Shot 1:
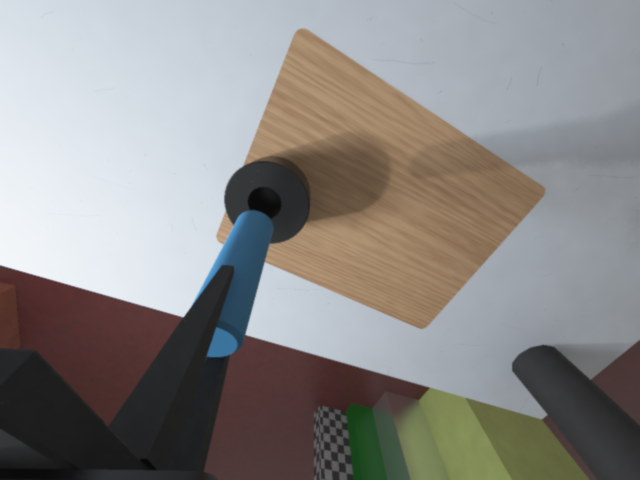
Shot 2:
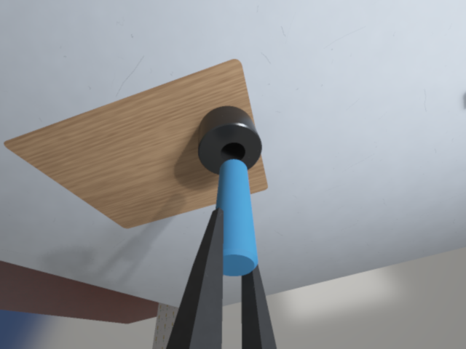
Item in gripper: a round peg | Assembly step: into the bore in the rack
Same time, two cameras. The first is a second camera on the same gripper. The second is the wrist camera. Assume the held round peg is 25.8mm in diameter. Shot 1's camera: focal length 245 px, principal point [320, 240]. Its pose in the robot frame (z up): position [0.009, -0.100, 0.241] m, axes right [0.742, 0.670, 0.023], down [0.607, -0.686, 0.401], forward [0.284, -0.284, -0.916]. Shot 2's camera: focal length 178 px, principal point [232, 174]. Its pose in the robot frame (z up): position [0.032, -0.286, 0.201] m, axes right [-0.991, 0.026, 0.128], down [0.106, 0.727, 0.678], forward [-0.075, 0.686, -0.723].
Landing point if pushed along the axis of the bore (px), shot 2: [229, 149]
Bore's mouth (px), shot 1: [264, 203]
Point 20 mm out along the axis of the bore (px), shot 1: [259, 210]

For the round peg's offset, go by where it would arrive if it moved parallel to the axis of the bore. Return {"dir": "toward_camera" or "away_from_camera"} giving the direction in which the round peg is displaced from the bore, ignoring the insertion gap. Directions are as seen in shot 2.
{"dir": "toward_camera"}
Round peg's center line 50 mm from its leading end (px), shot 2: [233, 208]
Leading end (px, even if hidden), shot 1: [255, 225]
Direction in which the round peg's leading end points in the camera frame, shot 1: [-0.01, -0.57, 0.82]
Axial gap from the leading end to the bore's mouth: 34 mm
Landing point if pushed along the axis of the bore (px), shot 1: [264, 211]
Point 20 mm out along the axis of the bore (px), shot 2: [235, 164]
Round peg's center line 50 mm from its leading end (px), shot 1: [236, 273]
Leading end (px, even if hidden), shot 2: [233, 170]

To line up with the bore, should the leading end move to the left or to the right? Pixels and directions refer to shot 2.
Right
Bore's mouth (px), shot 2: [233, 153]
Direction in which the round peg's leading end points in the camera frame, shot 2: [0.00, -0.57, 0.82]

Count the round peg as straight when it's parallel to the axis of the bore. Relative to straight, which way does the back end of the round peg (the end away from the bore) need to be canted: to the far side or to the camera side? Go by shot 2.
Far side

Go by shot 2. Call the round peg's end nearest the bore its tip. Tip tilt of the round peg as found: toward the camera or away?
As found, the tip is tilted 9° away from the camera.

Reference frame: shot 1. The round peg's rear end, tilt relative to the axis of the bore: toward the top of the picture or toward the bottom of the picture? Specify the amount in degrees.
Down, 11°

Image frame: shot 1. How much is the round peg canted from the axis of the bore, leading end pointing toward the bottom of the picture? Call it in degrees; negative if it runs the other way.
-11
